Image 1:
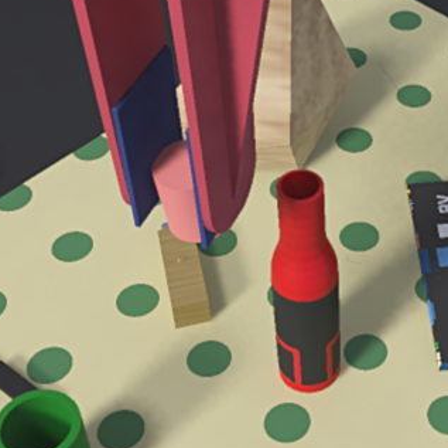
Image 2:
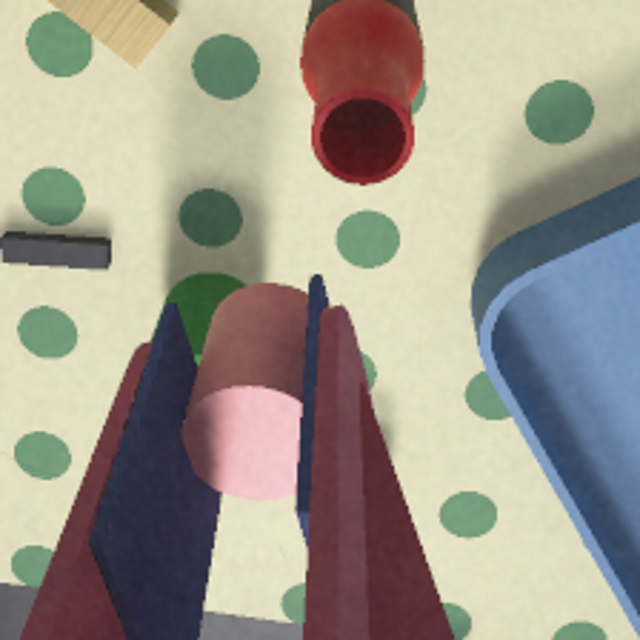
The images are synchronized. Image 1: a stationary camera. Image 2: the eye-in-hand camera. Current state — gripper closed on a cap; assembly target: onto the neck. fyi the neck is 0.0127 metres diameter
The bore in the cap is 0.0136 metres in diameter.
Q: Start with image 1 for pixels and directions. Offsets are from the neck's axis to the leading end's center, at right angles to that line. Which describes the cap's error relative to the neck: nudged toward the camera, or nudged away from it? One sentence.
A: It's nudged toward the camera.
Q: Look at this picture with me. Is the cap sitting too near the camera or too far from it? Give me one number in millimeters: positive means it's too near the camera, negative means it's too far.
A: +11.2 mm
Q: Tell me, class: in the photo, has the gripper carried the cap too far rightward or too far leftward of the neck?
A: It has carried it too far leftward.
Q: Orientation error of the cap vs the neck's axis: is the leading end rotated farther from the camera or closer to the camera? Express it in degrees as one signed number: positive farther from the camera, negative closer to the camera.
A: 3
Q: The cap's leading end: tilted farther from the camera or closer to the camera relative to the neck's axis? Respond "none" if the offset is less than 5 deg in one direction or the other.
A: none
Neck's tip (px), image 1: [300, 185]
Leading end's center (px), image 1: [201, 217]
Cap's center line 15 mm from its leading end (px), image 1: [190, 177]
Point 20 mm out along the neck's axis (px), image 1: [297, 128]
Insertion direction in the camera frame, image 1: [-0.03, 0.73, 0.68]
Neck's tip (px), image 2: [362, 138]
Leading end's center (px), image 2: [273, 335]
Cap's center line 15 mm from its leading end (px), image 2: [259, 416]
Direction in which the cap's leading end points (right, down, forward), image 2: [0.08, -0.42, 0.90]
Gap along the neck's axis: 3.6 mm
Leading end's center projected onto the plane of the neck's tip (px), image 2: [275, 320]
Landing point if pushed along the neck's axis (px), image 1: [202, 227]
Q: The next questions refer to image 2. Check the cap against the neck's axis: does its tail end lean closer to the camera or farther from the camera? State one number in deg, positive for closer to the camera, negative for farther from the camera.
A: -5
